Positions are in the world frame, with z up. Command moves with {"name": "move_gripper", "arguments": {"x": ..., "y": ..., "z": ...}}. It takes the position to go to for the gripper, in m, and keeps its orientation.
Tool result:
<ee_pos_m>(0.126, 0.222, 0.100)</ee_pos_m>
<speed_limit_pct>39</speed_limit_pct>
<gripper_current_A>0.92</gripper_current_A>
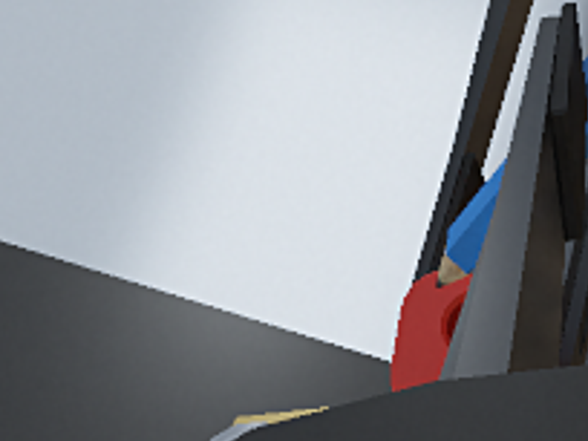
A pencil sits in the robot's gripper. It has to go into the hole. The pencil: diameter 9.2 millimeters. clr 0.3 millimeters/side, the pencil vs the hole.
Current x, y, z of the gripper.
(0.126, 0.222, 0.100)

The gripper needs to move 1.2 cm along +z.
{"name": "move_gripper", "arguments": {"x": 0.126, "y": 0.222, "z": 0.112}}

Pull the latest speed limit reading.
39%
